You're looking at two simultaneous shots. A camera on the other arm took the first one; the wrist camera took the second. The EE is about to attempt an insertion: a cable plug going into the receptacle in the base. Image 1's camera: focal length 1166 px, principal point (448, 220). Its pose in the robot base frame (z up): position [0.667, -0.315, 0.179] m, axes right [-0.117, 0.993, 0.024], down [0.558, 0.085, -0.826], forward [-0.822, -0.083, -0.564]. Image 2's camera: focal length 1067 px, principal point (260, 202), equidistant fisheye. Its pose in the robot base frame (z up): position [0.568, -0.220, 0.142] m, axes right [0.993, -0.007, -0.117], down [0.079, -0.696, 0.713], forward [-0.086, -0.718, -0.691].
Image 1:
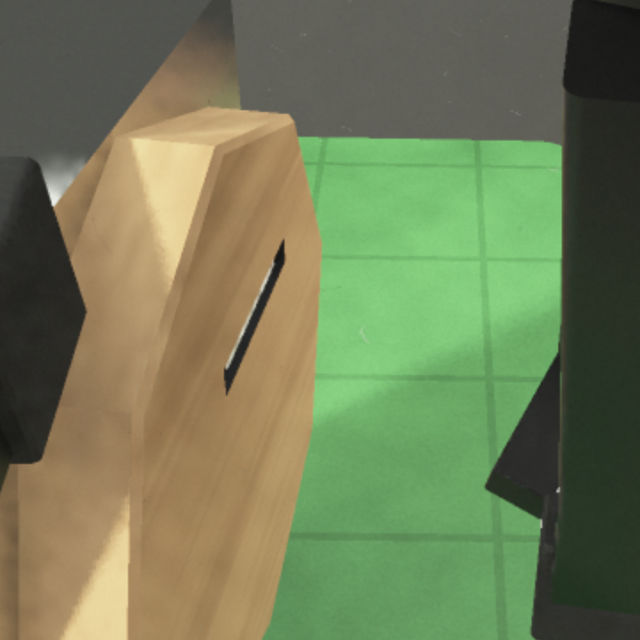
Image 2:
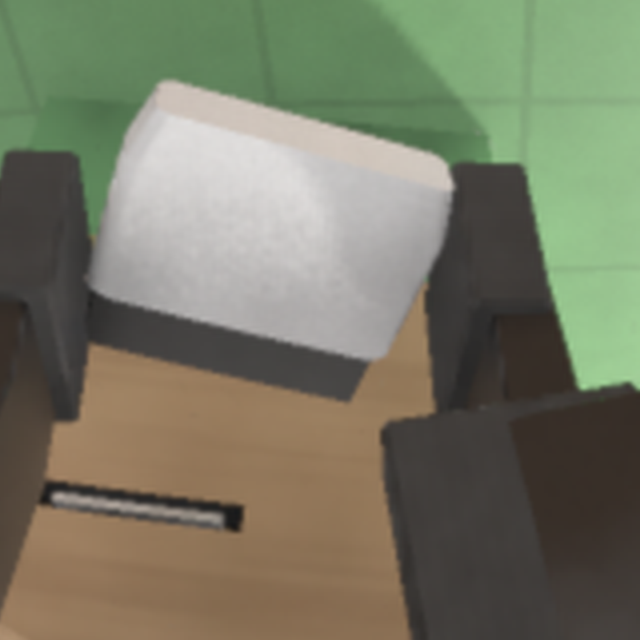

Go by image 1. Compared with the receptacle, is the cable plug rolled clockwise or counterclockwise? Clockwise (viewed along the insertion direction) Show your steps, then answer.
Across its leading end, its midline runs from (487, 479) to (574, 322)
Matched to the receptacle, that would run from (490, 472) to (571, 329)
So it's rolled about 5° counterclockwise
Answer: Counterclockwise
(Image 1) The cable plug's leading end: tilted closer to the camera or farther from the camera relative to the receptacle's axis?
Farther
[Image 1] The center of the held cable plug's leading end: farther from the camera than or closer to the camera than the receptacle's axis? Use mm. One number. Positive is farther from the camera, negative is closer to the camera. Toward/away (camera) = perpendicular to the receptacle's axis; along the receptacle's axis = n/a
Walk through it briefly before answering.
Image 1: leading end at (534, 395), receptacle at (257, 311)
Image 2: leading end at (217, 362), receptacle at (135, 505)
Let g be the gap along the axis, d the offset away from image 1's camera, and s the offset downward in image 1
s ≈ 7.0 mm
In image 1 it looks 36.3 mm out along the axis: 0.97 g + 0.25 d - 0.01 s = 36.3
In image 2 it looks 14.0 mm out along the axis: 0.47 g + 0.77 d + 0.44 s = 14.0
Solving: g = 40.2 mm, d = -10.3 mm
Answer: -10.3
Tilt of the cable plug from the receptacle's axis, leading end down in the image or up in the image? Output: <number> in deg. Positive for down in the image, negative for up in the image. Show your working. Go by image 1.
Leading end at (534, 395)
10 mm back along its center line: (604, 432)
If it were straight, that would be at (612, 404)
The difference has a component of 29.4 px down in the image
At about 7.92 px/mm, that's 29.4 / 7.92 = 3.7 mm
Its back end leans asin(3.7 / 10) = 22° that way, so its leading end points up in the image
Answer: -22
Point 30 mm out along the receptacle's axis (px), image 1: (466, 334)
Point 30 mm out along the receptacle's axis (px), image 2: (116, 389)
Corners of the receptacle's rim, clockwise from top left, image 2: (35, 477), (245, 504), (241, 532), (28, 504)
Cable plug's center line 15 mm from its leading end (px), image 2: (260, 256)
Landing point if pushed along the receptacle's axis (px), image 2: (222, 526)
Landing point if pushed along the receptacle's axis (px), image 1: (230, 360)
